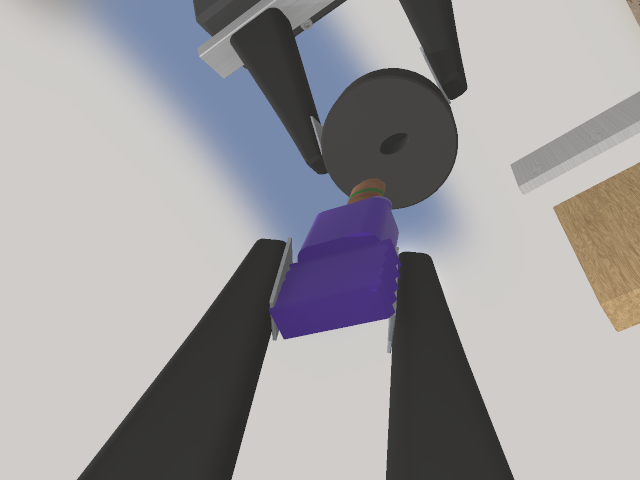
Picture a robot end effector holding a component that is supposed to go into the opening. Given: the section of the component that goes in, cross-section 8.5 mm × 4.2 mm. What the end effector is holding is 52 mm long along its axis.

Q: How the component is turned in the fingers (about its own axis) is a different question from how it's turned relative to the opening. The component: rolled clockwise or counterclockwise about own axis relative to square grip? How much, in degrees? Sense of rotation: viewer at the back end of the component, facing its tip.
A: counterclockwise, 24°
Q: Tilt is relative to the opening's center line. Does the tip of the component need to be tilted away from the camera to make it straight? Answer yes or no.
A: yes
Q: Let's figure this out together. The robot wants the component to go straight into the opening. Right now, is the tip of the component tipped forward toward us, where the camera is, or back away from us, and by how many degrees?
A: Forward toward us, 5 degrees.
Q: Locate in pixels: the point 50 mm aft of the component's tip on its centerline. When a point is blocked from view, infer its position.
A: (330, 308)
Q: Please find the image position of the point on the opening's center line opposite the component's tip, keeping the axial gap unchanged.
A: (389, 175)
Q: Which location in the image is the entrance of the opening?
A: (394, 143)
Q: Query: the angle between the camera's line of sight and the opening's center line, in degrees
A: 14°
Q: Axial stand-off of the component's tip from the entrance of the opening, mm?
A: Can't tell exactly from nearly end-on: roughly 21 to 38 mm. A look from the side would help.
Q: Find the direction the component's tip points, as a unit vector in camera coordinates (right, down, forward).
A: [0.21, -0.49, 0.85]
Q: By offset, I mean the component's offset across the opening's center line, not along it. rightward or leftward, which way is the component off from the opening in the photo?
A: leftward
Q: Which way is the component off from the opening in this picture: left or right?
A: left
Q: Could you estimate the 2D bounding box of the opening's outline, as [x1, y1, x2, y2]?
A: [379, 132, 408, 154]
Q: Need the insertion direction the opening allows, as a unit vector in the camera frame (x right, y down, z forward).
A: [0.16, -0.41, 0.90]
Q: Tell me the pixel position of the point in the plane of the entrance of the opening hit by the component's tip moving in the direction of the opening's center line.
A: (378, 151)
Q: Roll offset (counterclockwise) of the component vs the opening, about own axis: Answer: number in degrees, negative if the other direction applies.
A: -11
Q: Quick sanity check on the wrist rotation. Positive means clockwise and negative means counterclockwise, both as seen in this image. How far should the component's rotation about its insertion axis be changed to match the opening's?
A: -11°
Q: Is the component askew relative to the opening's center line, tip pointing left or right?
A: right
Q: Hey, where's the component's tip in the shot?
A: (370, 184)
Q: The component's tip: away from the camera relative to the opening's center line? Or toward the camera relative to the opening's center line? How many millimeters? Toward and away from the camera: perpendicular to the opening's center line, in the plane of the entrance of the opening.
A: away, 3.2 mm
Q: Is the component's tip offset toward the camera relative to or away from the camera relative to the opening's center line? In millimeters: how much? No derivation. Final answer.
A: away, 3.2 mm
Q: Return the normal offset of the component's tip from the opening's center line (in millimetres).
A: 5.1 mm
